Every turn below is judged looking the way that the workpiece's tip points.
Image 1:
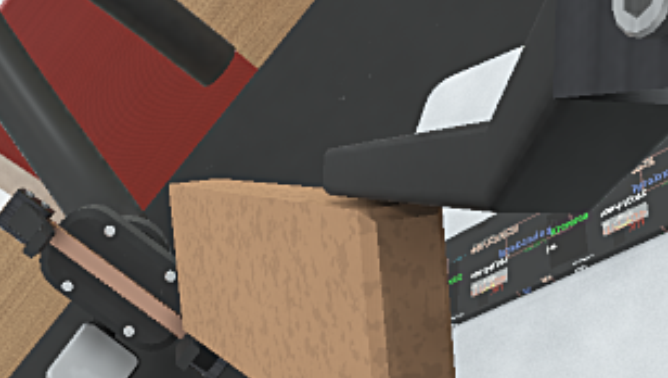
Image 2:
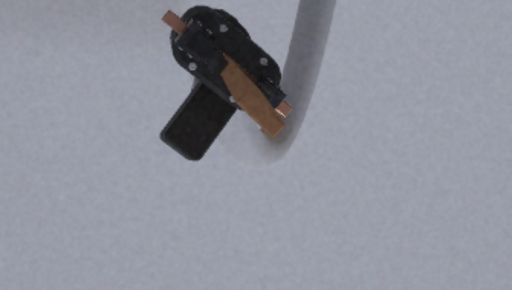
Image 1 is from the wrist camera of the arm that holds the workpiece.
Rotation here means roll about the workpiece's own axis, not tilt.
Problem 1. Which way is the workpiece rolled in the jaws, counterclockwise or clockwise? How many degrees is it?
Counterclockwise, 7.0°
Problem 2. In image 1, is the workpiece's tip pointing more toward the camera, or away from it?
Away
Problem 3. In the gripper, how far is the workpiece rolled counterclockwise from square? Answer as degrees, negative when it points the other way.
+7.0
